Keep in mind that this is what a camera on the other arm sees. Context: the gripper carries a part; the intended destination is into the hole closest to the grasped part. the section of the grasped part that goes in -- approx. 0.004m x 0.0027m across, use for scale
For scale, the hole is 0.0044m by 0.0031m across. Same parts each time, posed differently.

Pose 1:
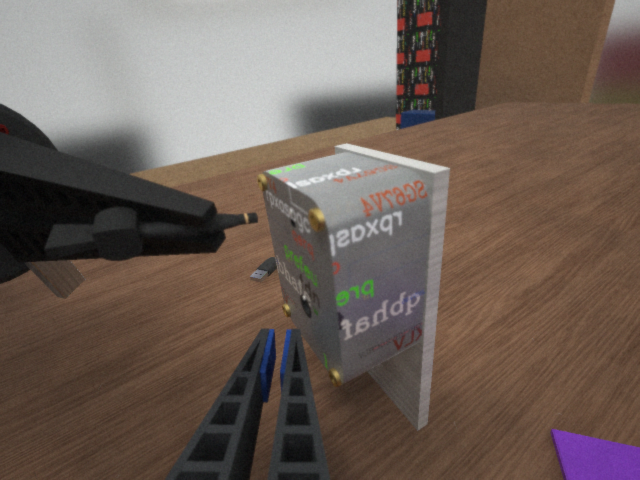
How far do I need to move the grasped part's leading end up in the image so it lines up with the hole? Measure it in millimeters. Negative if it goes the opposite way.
-5.5
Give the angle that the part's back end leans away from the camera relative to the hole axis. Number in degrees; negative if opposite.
2

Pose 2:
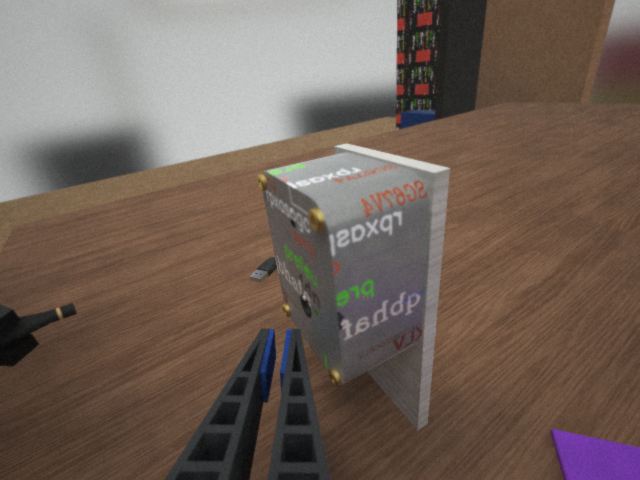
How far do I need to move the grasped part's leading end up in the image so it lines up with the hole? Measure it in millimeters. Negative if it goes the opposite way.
4.8
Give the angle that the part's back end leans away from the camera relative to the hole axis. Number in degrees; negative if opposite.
-17

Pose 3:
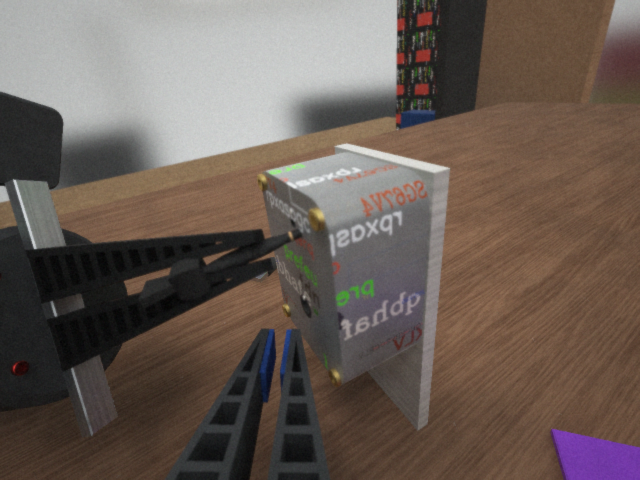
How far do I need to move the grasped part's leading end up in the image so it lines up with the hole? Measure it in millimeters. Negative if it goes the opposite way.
3.9
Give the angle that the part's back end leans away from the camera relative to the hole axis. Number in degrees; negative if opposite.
18

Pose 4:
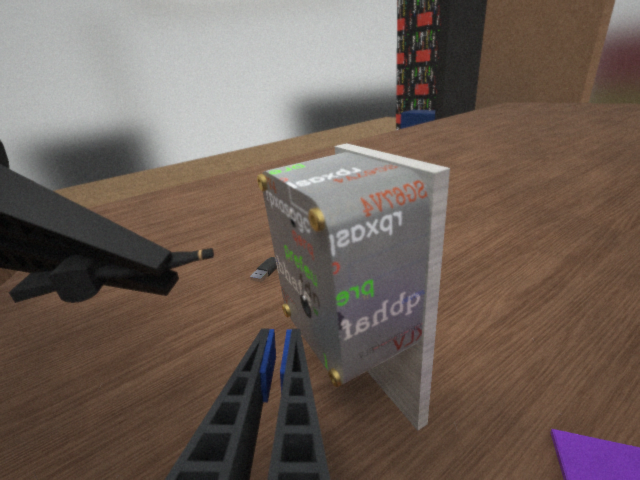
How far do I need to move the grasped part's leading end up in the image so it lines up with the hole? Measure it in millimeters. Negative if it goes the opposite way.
1.5
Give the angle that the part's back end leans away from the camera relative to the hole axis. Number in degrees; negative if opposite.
15
